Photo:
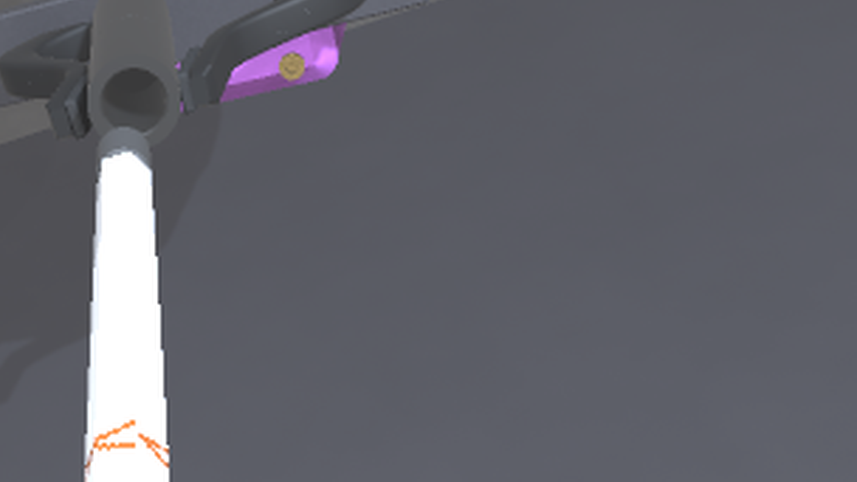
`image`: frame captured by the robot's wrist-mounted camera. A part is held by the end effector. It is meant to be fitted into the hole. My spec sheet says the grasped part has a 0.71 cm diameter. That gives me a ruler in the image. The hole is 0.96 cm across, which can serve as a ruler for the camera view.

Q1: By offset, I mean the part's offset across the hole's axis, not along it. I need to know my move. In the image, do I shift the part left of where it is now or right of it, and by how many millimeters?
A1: Right of it, 1.6 mm

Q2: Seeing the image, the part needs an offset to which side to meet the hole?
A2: The right
